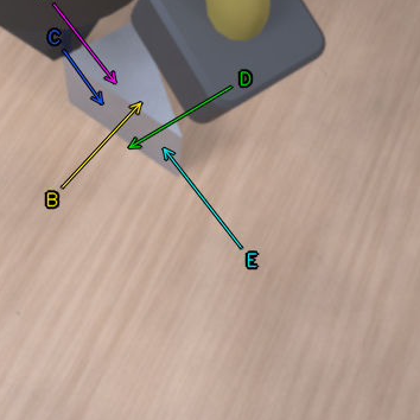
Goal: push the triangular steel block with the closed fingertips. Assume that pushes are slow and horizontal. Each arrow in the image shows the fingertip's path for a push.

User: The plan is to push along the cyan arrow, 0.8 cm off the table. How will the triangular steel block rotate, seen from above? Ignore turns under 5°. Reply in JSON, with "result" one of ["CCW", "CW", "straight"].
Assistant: {"result": "straight"}
